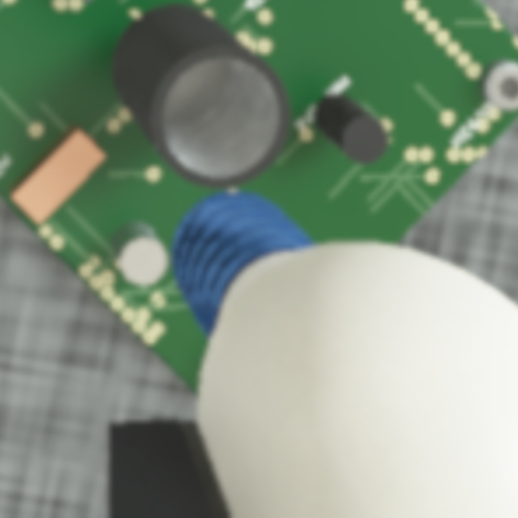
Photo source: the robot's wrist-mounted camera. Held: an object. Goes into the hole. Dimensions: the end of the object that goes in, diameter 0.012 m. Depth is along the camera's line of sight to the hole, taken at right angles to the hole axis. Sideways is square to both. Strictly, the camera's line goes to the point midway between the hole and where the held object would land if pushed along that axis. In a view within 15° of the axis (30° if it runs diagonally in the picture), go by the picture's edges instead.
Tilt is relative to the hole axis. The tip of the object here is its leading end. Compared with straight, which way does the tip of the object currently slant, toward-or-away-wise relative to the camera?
Away from the camera

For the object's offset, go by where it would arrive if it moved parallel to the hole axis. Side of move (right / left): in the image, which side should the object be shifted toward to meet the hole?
Right
